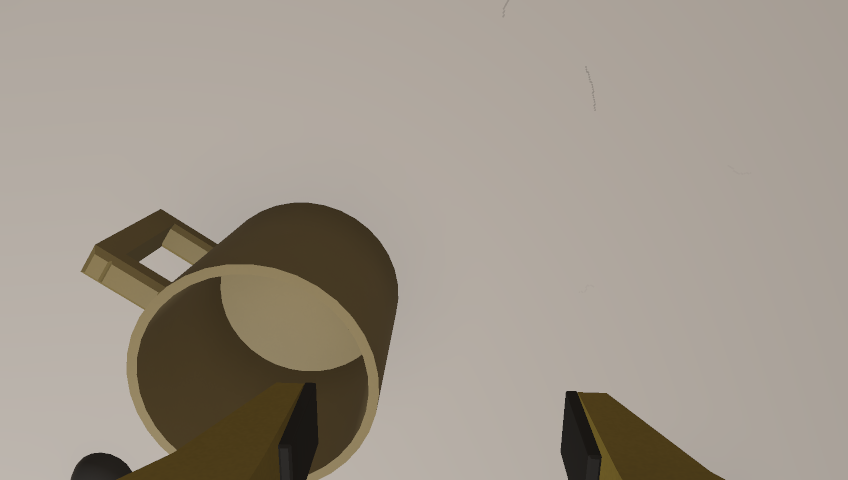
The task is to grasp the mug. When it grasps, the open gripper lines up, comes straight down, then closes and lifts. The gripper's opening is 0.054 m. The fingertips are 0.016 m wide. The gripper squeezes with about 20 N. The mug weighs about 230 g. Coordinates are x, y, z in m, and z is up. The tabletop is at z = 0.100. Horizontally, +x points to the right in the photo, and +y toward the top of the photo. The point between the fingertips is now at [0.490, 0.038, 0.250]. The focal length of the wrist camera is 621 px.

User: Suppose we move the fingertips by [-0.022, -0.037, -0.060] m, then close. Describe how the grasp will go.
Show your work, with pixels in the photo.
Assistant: Open fingertips: [292, 409] and [455, 414]
Their height above the table: 0.089 m
Way in: clear.
Between the pads: nothing. They close 0.004 m short of it.
Answer: The fingers miss it, and close on air.

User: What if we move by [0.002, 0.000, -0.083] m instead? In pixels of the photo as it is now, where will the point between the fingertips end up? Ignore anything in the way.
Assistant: [448, 283]

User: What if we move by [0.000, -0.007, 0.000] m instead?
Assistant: [439, 445]
